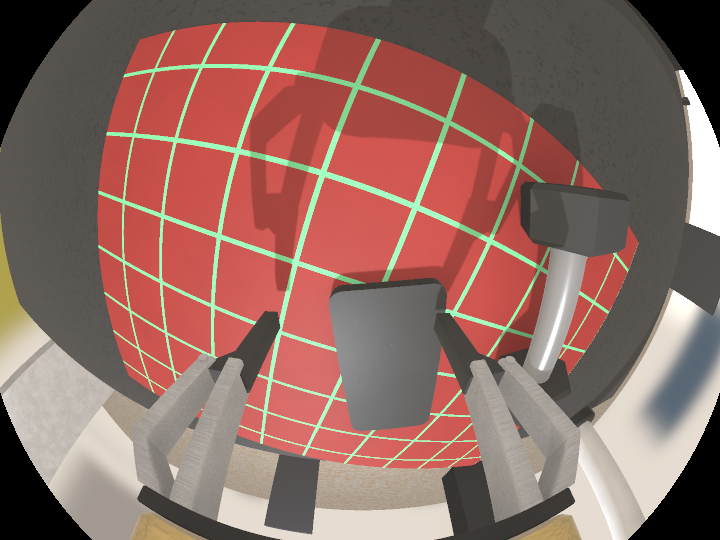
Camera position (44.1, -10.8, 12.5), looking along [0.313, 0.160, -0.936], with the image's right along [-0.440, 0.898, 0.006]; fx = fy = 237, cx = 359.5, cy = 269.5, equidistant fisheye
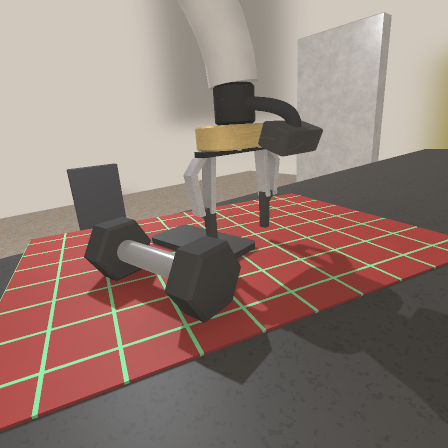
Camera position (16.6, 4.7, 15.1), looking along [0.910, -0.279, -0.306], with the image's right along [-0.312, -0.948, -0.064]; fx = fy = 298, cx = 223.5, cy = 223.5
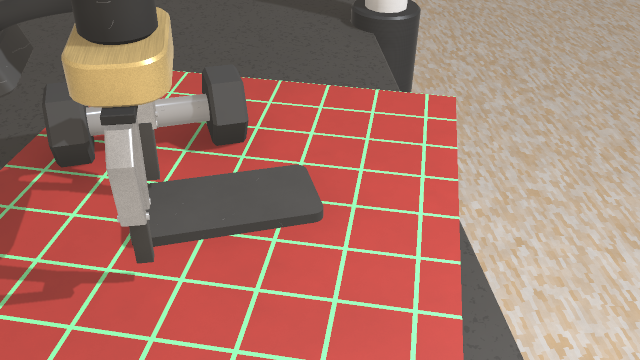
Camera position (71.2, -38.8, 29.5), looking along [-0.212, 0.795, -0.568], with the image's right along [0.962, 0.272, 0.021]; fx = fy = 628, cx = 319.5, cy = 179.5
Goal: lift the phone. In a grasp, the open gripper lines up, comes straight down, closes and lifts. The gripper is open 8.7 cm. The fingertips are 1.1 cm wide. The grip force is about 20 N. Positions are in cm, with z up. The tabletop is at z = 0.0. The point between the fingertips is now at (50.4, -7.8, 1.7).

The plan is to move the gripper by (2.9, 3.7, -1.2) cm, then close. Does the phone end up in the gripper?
Yes

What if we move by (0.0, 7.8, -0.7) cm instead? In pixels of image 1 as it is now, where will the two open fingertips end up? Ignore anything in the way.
(398, 359) and (510, 348)

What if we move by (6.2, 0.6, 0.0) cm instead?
(265, 385) and (389, 391)

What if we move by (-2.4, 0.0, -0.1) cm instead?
(293, 283) and (457, 284)

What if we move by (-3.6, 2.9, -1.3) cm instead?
(354, 280) and (494, 280)
